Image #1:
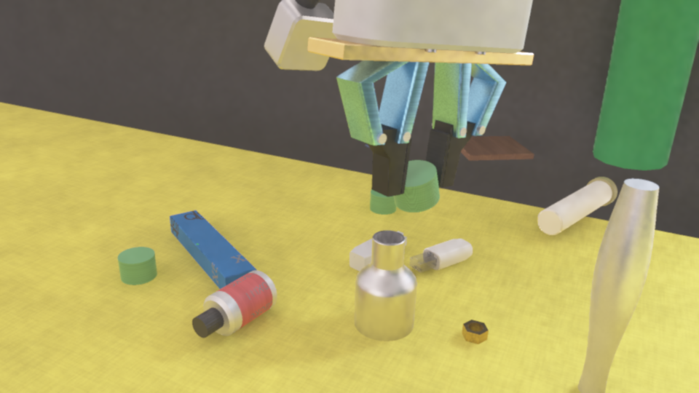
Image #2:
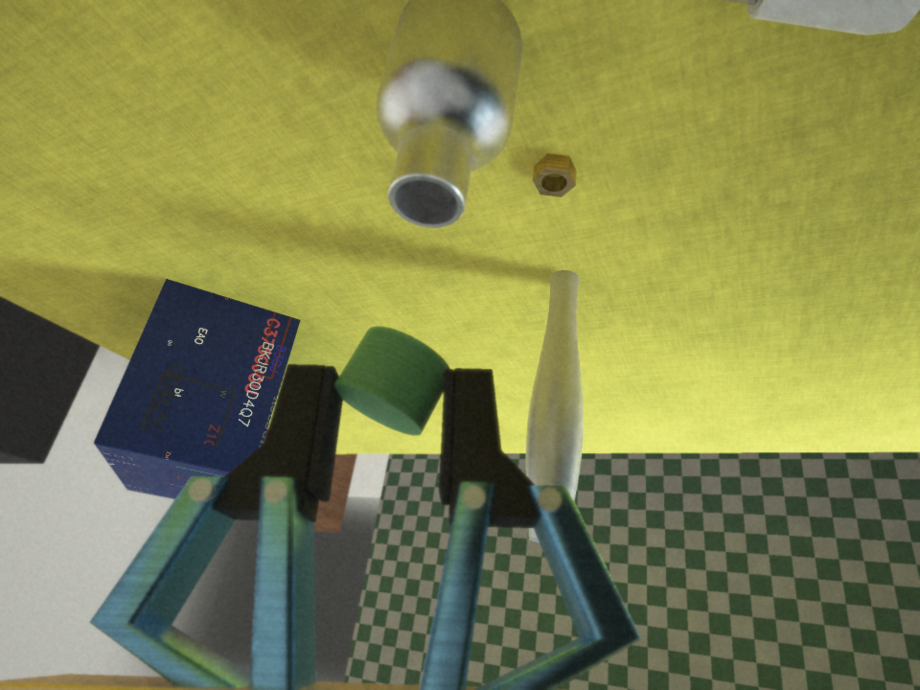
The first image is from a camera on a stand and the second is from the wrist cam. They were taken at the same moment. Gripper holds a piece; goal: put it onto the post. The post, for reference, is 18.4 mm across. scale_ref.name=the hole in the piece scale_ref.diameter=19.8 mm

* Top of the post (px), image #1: x=388, y=237
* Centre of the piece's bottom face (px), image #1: x=417, y=198
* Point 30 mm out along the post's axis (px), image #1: x=391, y=187
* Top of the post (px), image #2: x=426, y=203
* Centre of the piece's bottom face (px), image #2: x=409, y=353
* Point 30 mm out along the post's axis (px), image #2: x=403, y=312
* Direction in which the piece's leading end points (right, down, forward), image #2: [0.43, -0.82, 0.38]
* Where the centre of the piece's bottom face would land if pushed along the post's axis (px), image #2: x=429, y=253
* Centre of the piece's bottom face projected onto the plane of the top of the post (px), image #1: x=413, y=251
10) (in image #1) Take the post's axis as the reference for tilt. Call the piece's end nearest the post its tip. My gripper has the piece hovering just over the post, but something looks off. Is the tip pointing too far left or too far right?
Too far right.
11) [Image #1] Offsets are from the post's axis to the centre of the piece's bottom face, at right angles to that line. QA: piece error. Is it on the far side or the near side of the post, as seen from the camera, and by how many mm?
Near side, 14 mm
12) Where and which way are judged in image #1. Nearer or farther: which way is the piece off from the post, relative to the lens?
Nearer
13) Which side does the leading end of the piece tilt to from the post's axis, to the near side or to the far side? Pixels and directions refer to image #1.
Far side
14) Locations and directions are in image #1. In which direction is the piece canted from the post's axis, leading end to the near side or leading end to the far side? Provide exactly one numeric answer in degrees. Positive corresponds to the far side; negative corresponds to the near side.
14
